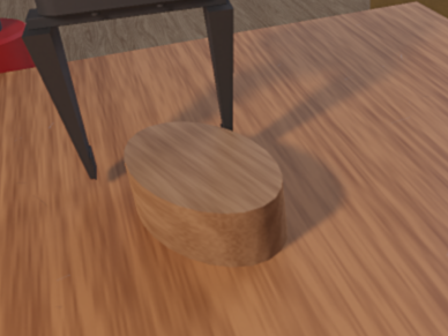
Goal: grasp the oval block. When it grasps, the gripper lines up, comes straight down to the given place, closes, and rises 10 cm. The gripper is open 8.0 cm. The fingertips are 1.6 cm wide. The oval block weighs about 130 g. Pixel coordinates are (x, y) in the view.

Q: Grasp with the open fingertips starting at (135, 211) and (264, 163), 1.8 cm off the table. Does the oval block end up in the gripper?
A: Yes.
